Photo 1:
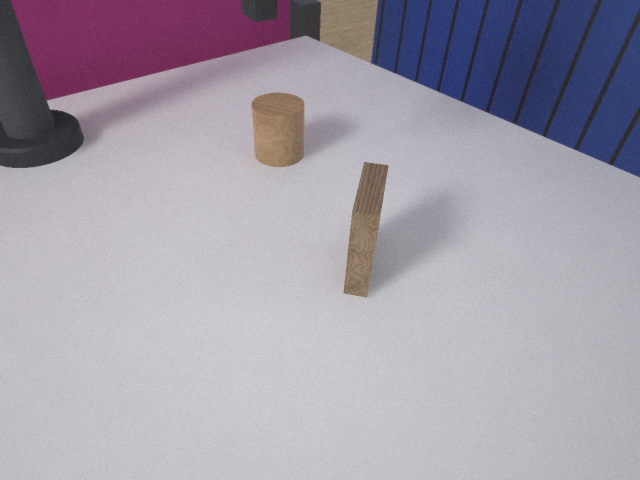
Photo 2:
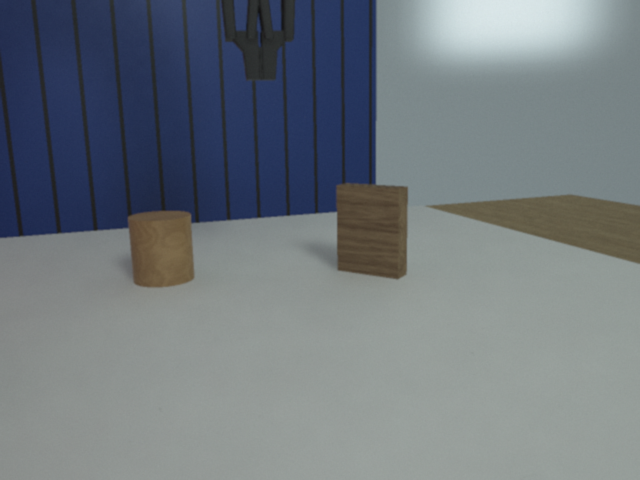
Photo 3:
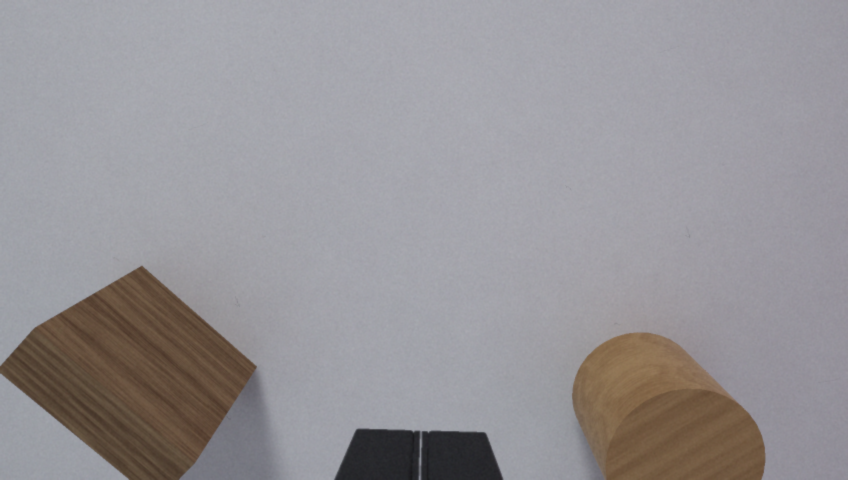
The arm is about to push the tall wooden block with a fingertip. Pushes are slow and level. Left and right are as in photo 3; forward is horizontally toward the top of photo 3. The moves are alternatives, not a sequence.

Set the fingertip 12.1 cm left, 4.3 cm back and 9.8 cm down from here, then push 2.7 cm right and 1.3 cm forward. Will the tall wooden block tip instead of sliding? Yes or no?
Yes

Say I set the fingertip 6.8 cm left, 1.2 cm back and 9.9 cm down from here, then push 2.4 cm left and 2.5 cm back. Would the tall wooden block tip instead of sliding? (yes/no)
yes
